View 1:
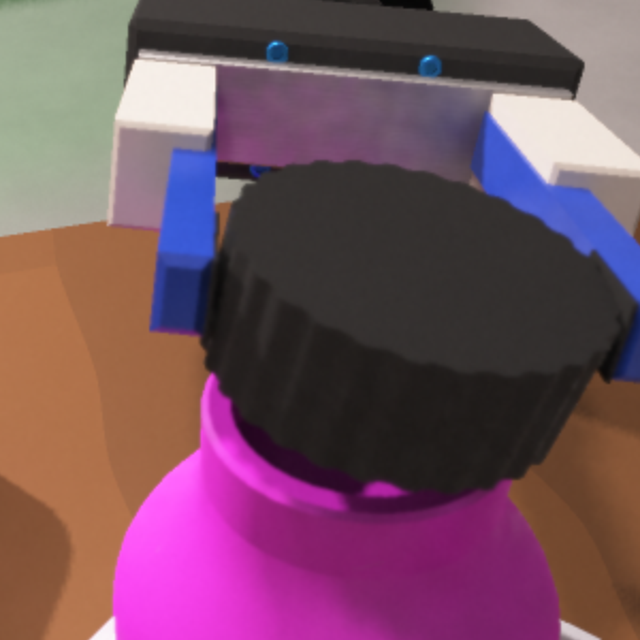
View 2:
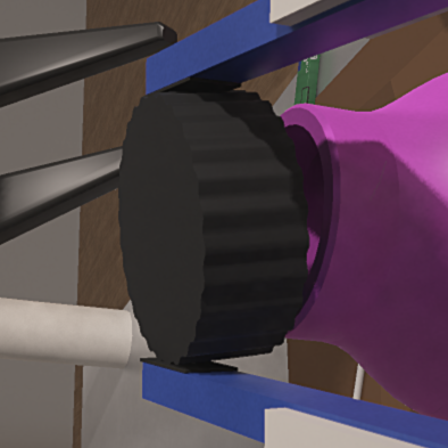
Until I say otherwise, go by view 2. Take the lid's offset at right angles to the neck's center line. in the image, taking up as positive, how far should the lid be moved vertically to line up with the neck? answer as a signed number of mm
+1.7 mm
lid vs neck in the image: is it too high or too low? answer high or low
low
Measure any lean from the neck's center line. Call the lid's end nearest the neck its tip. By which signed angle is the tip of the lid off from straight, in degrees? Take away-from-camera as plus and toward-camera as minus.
+3.5°
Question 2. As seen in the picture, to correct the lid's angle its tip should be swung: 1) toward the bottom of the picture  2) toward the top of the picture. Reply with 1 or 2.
1
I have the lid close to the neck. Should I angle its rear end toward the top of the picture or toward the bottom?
Top
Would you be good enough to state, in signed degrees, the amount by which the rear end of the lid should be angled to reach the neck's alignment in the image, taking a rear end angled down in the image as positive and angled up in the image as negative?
-10.5°
